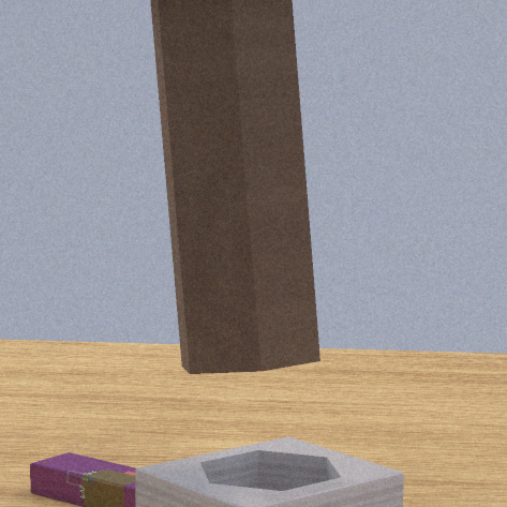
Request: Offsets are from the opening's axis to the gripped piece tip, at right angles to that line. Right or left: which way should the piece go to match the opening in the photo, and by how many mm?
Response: Right, 4.4 mm
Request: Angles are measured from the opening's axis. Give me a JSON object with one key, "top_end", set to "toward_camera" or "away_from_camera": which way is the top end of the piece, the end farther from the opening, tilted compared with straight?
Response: {"top_end": "away_from_camera"}
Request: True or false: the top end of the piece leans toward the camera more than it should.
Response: False
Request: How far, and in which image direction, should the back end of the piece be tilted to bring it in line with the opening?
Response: 5° to the right
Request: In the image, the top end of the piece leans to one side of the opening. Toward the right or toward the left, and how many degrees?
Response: Toward the left, 5°
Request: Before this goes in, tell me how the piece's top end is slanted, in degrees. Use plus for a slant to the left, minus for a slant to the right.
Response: +5°
